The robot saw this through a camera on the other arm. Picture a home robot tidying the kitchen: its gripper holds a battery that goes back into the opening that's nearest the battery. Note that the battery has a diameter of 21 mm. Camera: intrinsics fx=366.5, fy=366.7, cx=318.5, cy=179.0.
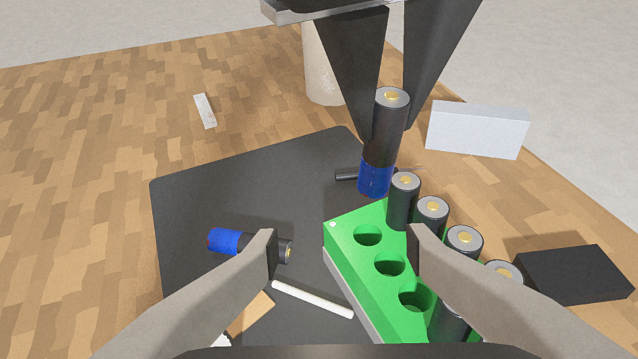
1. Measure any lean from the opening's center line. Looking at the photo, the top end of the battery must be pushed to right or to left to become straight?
left
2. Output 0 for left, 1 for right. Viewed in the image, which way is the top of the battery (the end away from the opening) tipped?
1
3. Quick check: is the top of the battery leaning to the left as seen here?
No.
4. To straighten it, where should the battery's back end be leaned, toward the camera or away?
It should be leaned away from the camera.
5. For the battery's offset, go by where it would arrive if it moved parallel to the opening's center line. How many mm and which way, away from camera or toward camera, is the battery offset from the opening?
4 mm away from the camera.
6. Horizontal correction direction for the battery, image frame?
left
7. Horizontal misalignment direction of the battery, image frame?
right
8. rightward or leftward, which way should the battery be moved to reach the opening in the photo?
leftward
